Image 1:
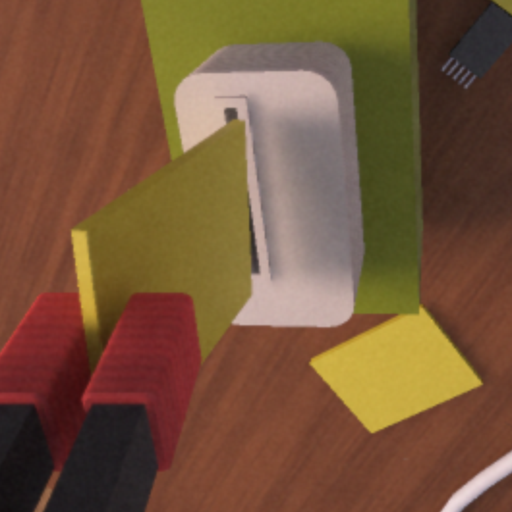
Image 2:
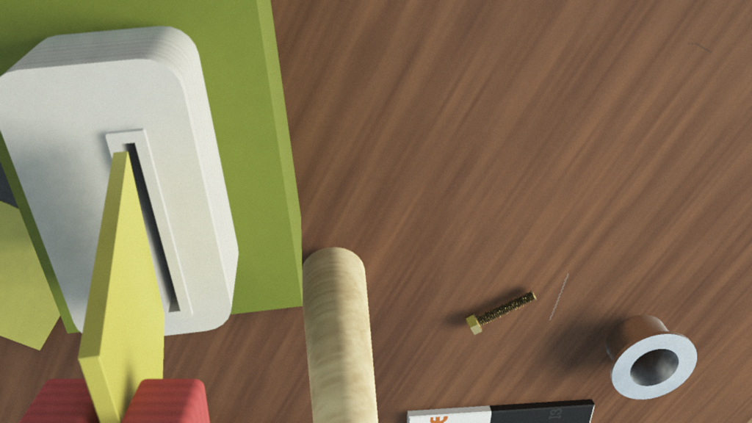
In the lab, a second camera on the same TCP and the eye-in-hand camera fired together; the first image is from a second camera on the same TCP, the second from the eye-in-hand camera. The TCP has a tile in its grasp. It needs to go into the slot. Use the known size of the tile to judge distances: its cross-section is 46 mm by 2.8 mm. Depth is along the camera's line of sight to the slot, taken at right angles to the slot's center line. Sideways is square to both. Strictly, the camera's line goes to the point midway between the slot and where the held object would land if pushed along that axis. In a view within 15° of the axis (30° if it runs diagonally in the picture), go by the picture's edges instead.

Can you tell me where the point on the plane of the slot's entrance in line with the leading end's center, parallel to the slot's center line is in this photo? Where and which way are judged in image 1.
(249, 201)
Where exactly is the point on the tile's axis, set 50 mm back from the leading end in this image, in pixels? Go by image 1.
(125, 332)
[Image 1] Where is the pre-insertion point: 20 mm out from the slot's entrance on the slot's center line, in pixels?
(217, 239)
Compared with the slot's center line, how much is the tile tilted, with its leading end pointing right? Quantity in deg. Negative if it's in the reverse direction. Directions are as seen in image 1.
9
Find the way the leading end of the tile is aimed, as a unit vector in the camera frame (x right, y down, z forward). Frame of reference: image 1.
[0.23, -0.30, 0.93]
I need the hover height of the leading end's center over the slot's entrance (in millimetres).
4.8 mm
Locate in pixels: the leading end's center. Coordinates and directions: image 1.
(243, 210)
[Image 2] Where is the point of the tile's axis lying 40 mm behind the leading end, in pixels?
(130, 373)
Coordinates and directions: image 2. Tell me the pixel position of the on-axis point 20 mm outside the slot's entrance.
(134, 285)
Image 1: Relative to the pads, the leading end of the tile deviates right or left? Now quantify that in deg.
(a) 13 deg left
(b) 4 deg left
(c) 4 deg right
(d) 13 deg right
d
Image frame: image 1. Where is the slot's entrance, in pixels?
(243, 195)
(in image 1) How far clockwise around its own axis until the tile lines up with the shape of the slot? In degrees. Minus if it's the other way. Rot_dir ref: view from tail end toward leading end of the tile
-4
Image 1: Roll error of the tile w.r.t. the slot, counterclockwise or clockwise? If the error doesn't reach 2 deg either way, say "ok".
Clockwise
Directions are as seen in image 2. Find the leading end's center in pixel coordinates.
(141, 240)
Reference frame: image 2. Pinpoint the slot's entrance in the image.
(152, 234)
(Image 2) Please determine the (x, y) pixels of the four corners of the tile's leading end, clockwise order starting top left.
(113, 151), (127, 150), (164, 314), (152, 316)
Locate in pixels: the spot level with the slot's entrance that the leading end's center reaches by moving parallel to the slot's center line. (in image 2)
(145, 229)
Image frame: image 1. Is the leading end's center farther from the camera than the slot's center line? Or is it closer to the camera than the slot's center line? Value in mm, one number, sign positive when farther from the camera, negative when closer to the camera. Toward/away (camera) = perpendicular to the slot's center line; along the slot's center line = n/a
0.5
